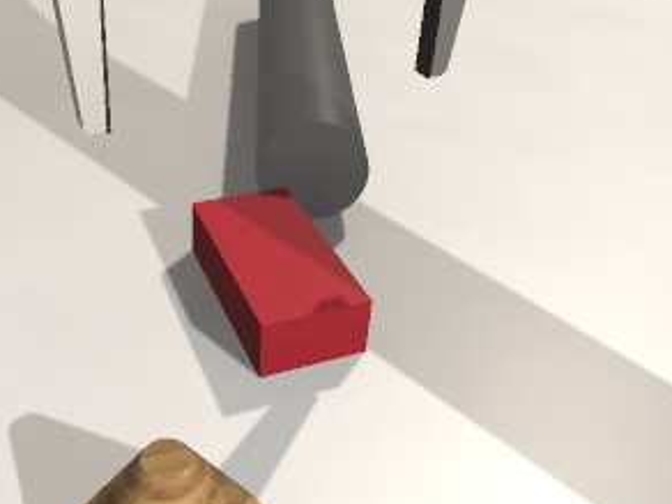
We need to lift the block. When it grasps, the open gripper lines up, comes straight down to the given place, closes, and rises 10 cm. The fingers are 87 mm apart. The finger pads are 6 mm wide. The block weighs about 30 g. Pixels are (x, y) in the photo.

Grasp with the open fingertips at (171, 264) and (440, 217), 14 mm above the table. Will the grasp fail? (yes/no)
no
